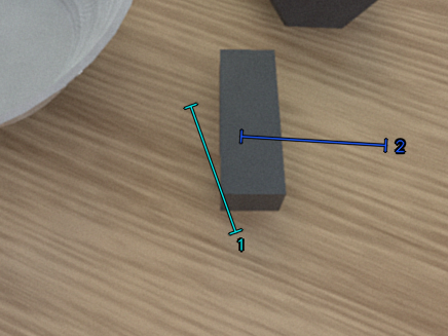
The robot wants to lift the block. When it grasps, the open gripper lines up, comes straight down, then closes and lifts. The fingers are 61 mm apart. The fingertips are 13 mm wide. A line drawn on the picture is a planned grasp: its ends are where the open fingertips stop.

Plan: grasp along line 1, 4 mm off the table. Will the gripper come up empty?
Yes
